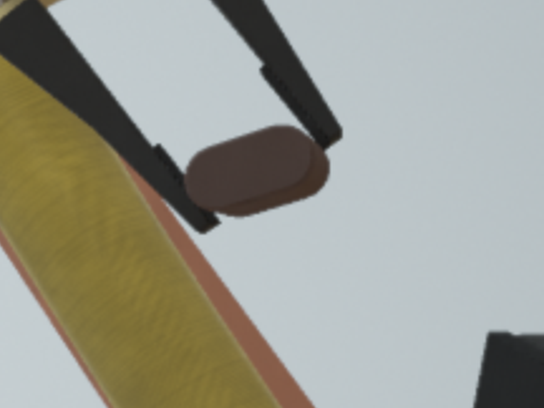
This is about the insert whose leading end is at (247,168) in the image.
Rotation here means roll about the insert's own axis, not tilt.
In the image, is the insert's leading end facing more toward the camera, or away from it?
toward

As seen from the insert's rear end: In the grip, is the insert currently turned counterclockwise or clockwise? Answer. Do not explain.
counterclockwise

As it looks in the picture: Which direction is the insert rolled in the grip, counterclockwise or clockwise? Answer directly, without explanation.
clockwise
